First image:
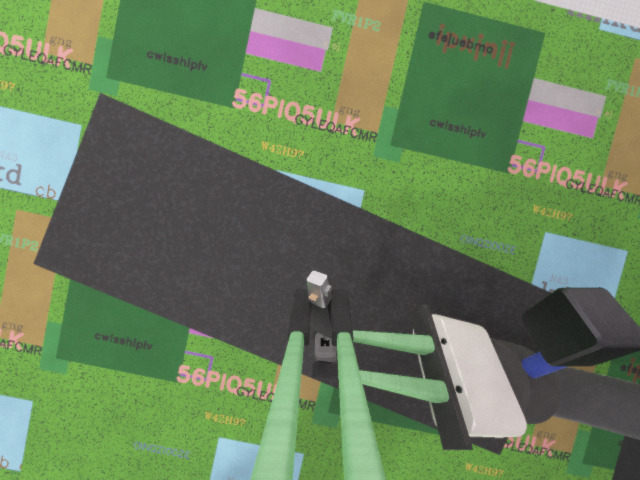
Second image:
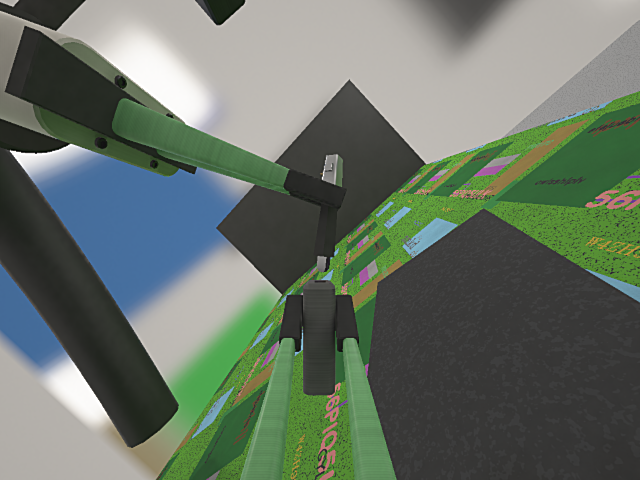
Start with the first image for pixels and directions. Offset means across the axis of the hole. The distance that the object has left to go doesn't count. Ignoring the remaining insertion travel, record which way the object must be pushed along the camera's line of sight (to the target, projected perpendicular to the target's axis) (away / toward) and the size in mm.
Toward, 1 mm

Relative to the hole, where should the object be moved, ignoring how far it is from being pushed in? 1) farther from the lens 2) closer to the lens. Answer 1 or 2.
2

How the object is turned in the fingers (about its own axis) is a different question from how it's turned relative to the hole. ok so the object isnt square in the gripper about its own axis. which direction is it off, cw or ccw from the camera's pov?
cw

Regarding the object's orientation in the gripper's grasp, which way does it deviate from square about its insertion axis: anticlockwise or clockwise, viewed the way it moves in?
Clockwise

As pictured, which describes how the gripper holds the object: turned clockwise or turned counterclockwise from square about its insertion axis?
It's held turned clockwise from square.

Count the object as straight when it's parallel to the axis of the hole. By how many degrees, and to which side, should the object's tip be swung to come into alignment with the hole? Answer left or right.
4 degrees, left

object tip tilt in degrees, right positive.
4

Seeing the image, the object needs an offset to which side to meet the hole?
The left

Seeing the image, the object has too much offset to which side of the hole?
The right

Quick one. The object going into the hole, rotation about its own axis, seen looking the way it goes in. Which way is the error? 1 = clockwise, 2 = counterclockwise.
1

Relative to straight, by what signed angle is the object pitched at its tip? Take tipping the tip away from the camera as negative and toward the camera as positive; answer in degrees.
+6°

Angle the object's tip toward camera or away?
away
